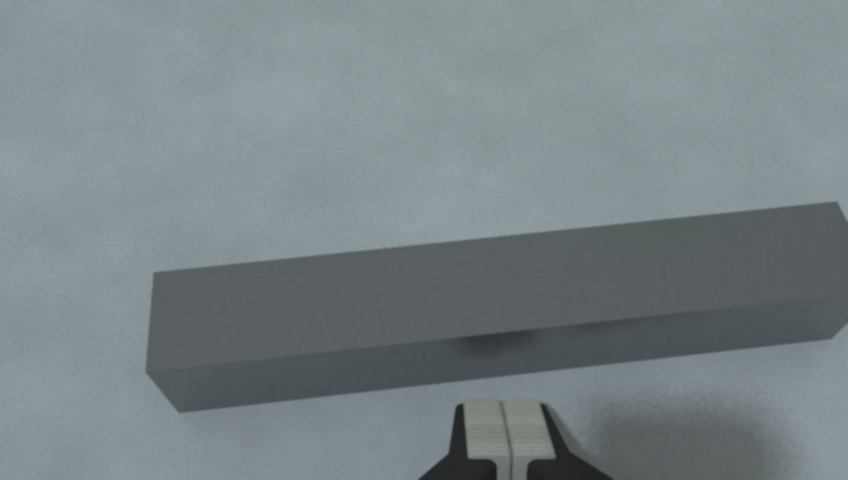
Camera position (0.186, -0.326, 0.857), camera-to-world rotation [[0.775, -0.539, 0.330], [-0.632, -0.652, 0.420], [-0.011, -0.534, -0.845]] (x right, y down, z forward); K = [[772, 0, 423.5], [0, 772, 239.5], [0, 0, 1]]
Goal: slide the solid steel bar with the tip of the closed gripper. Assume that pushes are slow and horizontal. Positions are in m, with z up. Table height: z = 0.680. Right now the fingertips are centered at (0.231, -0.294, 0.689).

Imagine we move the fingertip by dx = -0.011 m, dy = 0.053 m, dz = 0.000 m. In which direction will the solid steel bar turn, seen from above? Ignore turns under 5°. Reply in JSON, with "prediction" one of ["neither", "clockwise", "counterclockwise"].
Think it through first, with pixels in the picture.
The push goes from (500, 443) to (320, 305).
In the picture, it goes mostly left.
The center of mass is at (507, 307). Projected to the push's height, it's at (506, 314).
The push's line passes below the center of mass.
Pushing left, below the center of mass, turns it clockwise.
Answer: {"prediction": "clockwise"}
